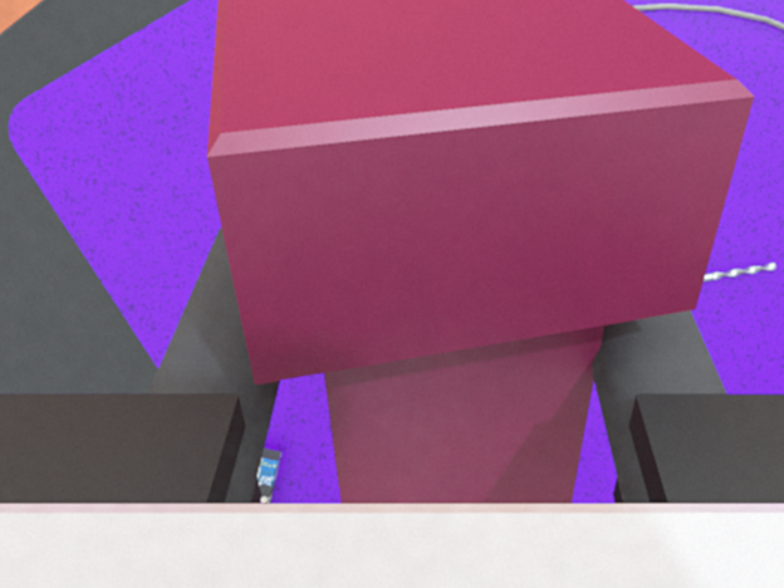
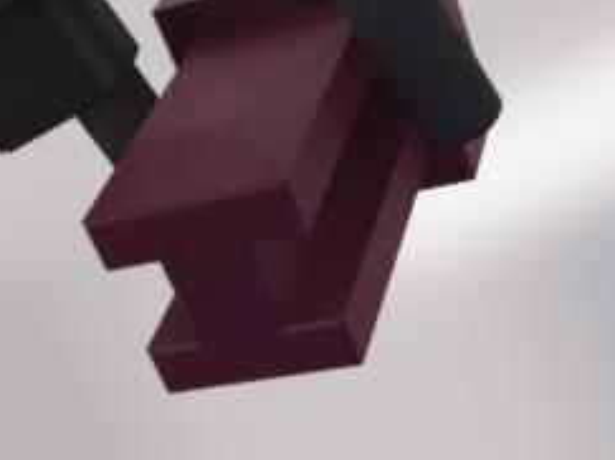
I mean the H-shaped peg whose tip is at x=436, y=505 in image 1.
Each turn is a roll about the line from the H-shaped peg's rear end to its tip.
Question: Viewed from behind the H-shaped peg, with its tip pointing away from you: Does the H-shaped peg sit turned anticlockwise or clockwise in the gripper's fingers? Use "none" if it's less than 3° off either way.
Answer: Anticlockwise

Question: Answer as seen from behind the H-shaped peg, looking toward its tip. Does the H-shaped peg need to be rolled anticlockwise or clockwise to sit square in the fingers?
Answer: Clockwise
